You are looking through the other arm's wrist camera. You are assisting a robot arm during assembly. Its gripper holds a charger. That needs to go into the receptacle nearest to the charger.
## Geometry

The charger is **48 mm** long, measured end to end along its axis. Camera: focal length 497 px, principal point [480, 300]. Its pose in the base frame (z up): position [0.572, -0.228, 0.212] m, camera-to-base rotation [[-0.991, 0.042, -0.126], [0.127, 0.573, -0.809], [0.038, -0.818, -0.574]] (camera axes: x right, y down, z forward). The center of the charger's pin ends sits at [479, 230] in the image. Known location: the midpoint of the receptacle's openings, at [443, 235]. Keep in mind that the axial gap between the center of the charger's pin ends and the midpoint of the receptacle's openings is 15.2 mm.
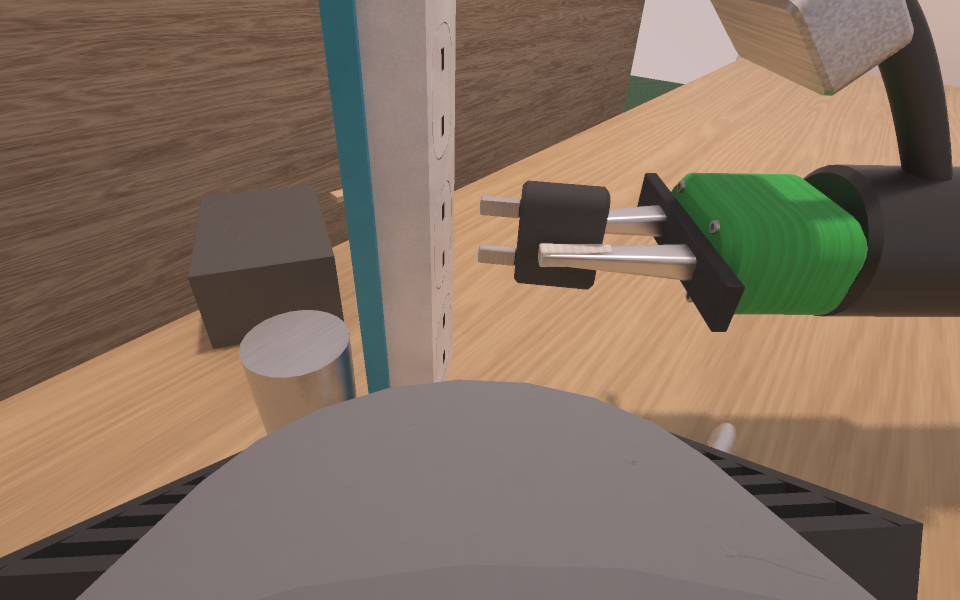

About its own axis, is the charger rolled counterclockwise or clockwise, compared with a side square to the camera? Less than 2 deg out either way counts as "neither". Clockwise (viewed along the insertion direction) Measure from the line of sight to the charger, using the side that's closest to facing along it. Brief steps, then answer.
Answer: Across its tip, its midline runs from [478, 259] to [480, 197]
Square to the camera, that would run from [476, 265] to [482, 194]
So it's rolled about 29° counterclockwise
Answer: counterclockwise

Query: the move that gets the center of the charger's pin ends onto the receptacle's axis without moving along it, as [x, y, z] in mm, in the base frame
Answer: [-0.5, -2.0, -5.3]

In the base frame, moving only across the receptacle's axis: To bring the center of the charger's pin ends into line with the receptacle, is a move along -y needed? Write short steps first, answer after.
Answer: Move down in the image ≈ 3.7 mm, along [0.12, 0.45, -0.89]
Move farther from the camera ≈ 4.3 mm, along [-0.23, -0.85, -0.46]
y: 3.7 × 0.45 + 4.3 × -0.85 = -2.0 mm
Answer: yes

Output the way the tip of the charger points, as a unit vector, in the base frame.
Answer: [0.97, -0.24, 0.00]

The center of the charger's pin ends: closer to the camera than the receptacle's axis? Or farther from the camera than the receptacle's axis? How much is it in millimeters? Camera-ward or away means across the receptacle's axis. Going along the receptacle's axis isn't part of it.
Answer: Hard to tell from this view: probably between 6.0 mm closer and 4.0 mm farther. A closer look or another angle would help.

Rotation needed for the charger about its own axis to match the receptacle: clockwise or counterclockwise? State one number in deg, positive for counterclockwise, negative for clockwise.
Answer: -2

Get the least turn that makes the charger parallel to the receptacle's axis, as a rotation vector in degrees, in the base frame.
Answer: [0, 0, -1]

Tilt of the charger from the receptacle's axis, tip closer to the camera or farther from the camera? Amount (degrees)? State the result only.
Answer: closer, 1 deg

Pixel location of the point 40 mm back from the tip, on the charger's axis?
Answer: [579, 239]

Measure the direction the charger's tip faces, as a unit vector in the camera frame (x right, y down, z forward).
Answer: [-0.99, -0.10, 0.07]

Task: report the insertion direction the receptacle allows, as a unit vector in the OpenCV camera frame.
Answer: [-0.99, -0.11, 0.09]

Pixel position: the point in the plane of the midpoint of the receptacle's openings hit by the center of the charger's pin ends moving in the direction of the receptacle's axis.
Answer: [442, 226]
